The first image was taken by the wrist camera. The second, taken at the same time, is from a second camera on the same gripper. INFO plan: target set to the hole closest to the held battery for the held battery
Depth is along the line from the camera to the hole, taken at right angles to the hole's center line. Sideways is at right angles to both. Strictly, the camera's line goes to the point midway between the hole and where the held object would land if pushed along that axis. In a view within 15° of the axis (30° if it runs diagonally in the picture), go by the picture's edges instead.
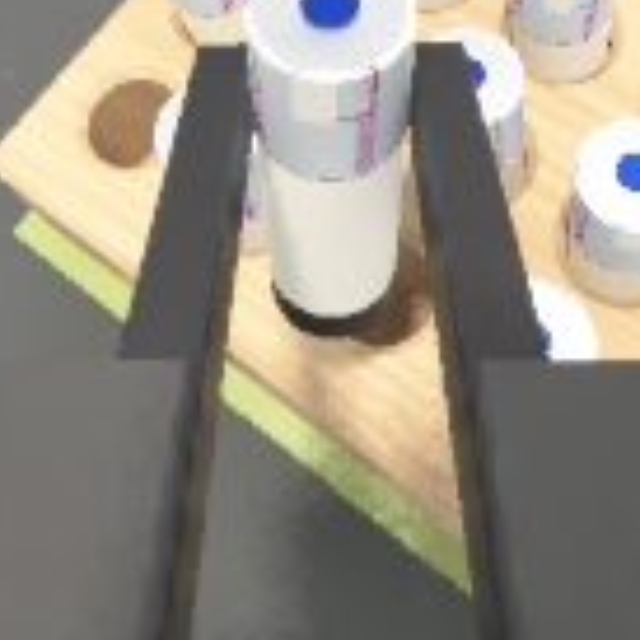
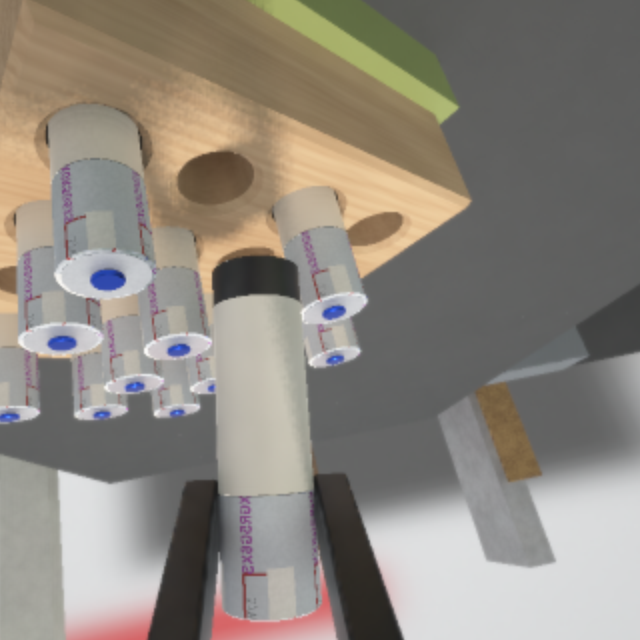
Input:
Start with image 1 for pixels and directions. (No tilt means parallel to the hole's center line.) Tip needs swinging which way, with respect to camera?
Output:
Away from the camera.

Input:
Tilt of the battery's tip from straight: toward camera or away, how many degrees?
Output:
Toward, 5°

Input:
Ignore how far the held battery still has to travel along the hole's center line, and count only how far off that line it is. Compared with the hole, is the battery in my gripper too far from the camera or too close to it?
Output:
It's too close to the camera.

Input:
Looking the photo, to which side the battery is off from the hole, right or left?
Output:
Left

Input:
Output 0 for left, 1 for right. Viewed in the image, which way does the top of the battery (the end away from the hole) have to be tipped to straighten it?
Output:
0

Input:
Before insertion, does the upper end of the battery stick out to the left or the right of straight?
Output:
right
